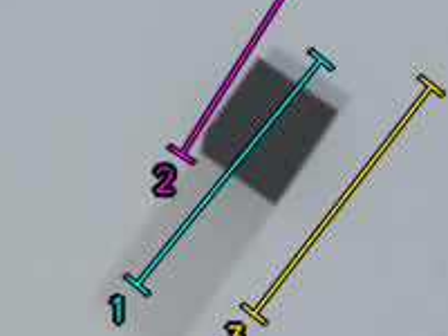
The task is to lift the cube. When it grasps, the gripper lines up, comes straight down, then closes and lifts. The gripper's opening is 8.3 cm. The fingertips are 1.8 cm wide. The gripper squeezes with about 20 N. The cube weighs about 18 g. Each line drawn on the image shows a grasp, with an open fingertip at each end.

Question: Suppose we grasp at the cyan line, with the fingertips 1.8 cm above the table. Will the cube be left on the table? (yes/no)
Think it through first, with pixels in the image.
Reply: Open fingertips: (136, 284) and (321, 59)
Way in: clear.
The fingers overlap it by 0.9 cm from their tips.
Width at the pads: 2.6 cm
Once gripped, the pads press on it head-on.
Weight: about 18 g
Center of mass: (267, 132), 0.1 cm horizontally from the middle of where it's gripped
The pads can hold that.
Answer: no
